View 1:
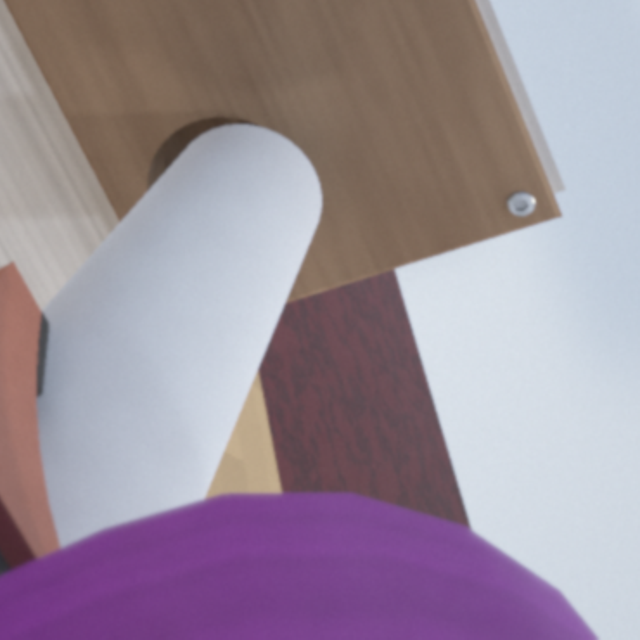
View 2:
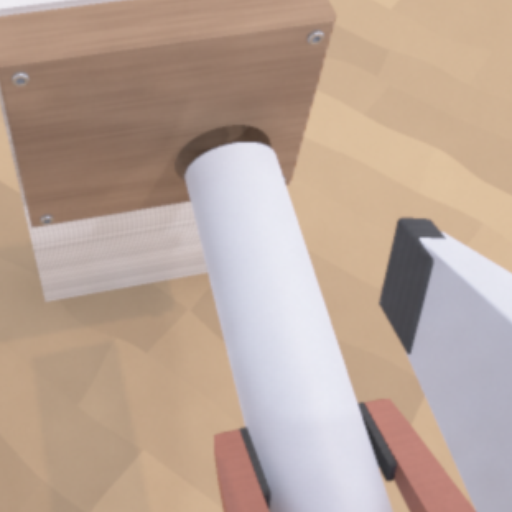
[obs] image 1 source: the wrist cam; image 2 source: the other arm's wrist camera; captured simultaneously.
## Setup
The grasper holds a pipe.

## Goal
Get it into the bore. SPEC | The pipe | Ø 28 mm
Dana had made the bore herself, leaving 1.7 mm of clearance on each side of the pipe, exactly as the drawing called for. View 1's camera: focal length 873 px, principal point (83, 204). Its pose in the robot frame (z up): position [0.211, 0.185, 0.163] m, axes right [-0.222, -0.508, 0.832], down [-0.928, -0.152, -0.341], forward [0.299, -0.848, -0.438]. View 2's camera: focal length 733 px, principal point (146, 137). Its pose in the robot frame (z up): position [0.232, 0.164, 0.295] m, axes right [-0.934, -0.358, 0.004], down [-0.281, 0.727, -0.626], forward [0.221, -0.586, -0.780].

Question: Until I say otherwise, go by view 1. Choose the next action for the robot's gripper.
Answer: Tilt the pipe's back end 4 degrees to the right and 3 degrees toward the viewer, pivoting on its tip. Shift the pipe 3.8 mm to the left and 4.9 mm away from the viewer. Then push it straight in.
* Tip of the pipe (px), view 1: (244, 196)
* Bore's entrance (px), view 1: (223, 193)
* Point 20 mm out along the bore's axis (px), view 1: (204, 233)
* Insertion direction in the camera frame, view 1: [0.31, -0.37, 0.88]
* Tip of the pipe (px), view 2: (230, 168)
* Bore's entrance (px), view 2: (222, 157)
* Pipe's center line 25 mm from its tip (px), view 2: (251, 242)
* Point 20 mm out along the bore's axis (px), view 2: (240, 209)
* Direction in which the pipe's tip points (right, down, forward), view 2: [-0.18, -0.82, 0.55]
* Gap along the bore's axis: 9.2 mm
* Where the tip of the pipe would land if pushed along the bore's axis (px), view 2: (222, 145)
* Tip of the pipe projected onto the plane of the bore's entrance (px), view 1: (251, 179)
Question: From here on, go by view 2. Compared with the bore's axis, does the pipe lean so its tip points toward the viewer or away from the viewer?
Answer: Toward
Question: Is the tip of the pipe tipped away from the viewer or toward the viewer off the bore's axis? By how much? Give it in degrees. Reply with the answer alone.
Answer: 4 degrees toward
